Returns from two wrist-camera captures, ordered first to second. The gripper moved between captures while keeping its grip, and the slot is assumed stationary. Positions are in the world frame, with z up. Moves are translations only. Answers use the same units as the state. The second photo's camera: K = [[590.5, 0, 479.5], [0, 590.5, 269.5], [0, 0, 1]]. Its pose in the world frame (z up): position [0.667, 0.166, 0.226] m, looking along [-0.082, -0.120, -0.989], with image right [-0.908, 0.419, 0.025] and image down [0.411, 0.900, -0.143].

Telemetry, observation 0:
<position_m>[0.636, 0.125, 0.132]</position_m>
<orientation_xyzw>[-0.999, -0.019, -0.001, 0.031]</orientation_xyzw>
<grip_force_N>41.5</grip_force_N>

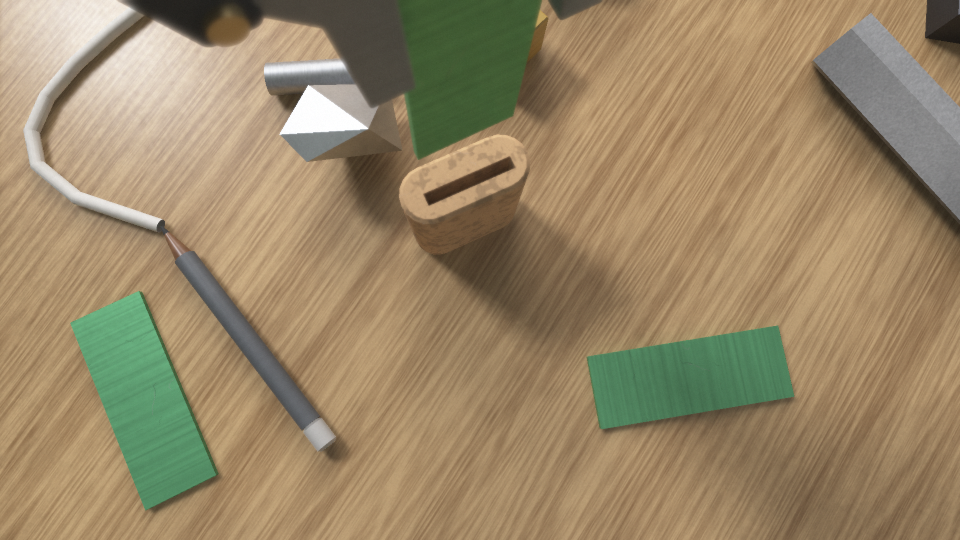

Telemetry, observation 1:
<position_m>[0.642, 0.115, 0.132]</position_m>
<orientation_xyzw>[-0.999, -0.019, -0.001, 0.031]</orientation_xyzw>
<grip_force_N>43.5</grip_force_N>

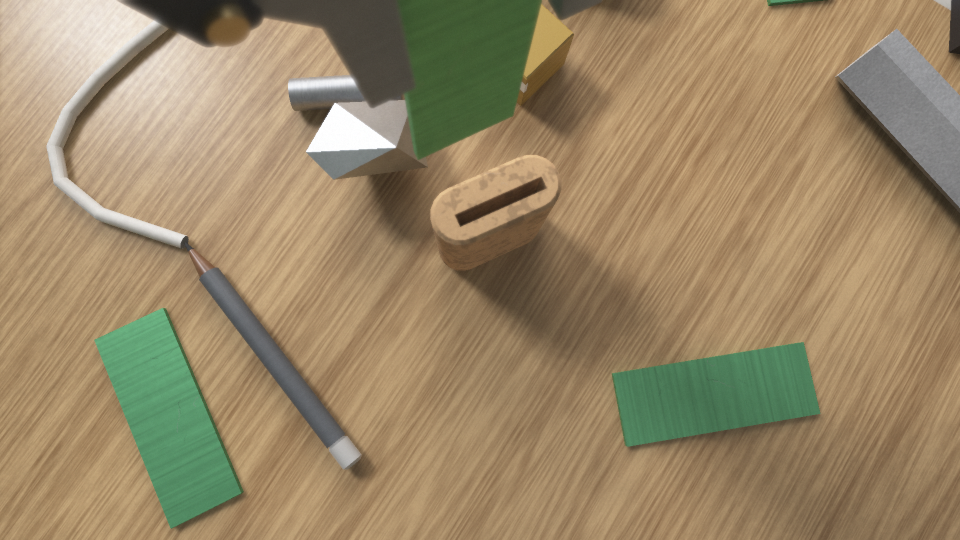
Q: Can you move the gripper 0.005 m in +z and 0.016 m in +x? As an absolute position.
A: [0.658, 0.115, 0.137]

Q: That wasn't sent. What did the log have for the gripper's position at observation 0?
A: [0.636, 0.125, 0.132]
